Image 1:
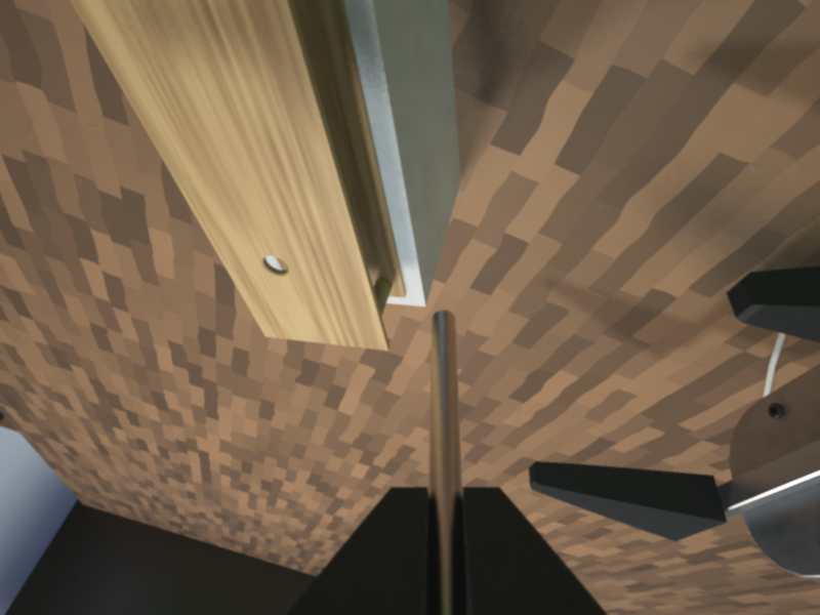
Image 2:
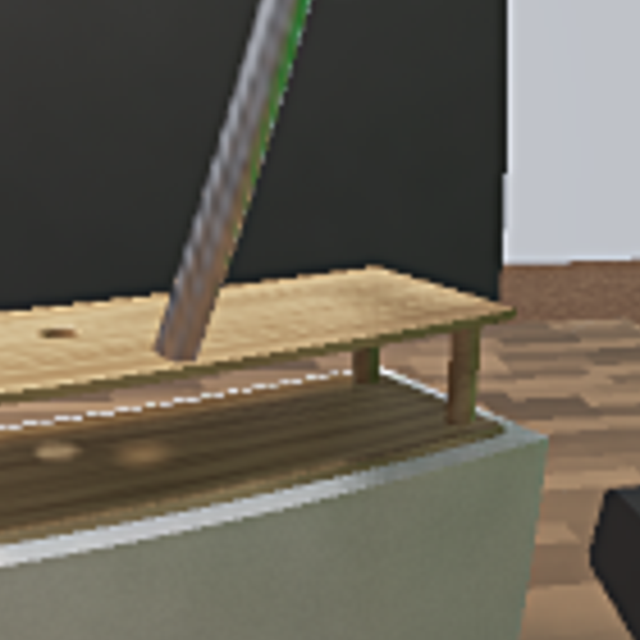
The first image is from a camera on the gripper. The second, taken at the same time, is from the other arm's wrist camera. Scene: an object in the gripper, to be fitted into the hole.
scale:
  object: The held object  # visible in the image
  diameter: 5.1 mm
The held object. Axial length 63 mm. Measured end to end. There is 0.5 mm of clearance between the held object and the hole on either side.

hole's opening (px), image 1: [275, 266]
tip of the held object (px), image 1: [443, 319]
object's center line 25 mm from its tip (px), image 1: [444, 408]
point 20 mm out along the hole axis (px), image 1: [238, 332]
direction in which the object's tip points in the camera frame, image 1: [0.03, -0.61, 0.79]
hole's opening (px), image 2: [59, 332]
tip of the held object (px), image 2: [174, 353]
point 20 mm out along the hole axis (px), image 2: [57, 196]
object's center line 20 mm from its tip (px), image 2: [230, 182]
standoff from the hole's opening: 8.5 mm
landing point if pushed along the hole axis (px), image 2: [173, 426]
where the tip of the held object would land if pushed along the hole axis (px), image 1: [450, 290]
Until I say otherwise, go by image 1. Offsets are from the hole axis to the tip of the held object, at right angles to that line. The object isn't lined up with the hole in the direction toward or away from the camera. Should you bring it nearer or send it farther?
Farther
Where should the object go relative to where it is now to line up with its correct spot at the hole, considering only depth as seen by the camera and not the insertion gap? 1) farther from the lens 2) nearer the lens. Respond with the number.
1
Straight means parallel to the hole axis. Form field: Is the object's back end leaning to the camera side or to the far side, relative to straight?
The back end leans 17° to the camera side.
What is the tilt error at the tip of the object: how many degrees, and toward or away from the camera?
17° away from the camera
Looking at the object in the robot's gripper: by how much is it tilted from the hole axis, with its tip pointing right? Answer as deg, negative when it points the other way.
-5
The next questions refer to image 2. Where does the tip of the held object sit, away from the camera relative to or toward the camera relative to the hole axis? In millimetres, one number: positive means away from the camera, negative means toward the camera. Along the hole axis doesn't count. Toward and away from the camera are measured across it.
-39.7
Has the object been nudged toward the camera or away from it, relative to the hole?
Toward it
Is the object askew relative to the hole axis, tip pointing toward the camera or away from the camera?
away
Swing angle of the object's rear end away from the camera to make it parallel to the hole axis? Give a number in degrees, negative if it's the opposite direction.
6
